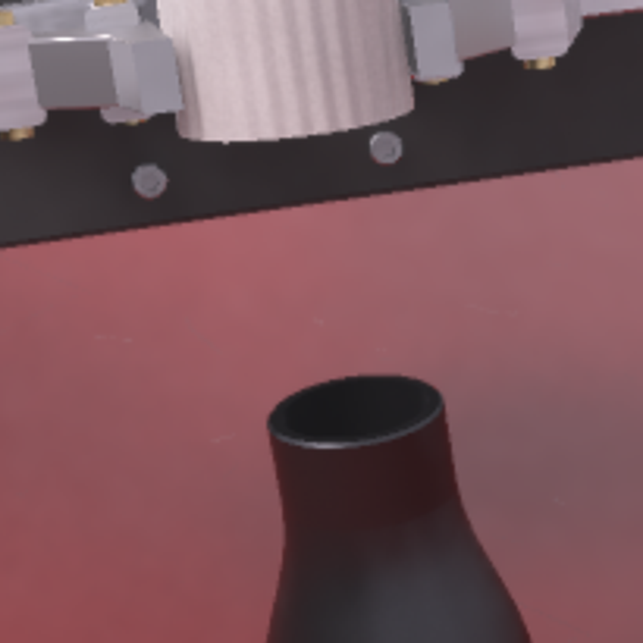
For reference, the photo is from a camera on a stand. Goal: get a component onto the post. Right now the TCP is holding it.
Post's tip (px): [355, 408]
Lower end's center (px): [297, 119]
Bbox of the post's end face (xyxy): [269, 374, 440, 443]
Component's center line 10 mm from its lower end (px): [285, 44]
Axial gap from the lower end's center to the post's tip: 42 mm
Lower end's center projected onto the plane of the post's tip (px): [346, 409]
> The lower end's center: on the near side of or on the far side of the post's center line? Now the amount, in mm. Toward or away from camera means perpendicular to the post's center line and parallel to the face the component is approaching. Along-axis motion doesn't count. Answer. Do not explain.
0 mm
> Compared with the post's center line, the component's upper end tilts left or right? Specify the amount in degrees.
1° right
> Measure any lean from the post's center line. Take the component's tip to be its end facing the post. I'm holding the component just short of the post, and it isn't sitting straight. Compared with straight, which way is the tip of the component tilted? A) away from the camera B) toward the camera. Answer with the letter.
B
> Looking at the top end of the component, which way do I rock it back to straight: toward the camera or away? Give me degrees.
Toward the camera, 10°
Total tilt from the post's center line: 11°
